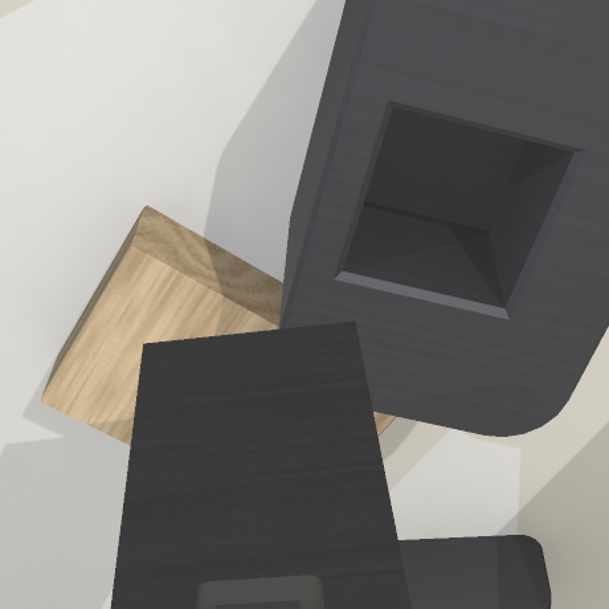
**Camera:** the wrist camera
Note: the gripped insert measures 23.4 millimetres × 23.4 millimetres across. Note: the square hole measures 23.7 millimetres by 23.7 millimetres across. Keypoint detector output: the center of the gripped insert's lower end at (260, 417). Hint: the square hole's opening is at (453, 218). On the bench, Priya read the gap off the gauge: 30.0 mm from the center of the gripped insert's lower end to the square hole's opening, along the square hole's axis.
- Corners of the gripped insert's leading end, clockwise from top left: (143, 343), (355, 320), (364, 483), (177, 502)
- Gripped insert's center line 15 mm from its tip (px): (264, 502)
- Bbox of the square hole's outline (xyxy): [342, 109, 575, 312]
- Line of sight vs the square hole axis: 28 degrees
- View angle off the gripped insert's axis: 36 degrees
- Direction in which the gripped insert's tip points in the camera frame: [-0.04, -0.63, 0.78]
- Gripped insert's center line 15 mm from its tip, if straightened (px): (250, 506)
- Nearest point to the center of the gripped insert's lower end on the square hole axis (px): (474, 348)
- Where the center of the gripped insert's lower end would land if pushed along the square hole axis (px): (275, 284)
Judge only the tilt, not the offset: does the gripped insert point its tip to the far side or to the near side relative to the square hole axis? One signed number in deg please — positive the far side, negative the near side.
2
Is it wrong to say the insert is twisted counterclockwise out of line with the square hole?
No
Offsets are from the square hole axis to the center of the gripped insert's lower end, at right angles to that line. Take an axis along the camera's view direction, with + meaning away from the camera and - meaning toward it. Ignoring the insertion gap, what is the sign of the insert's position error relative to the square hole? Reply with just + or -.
+
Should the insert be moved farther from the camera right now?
No
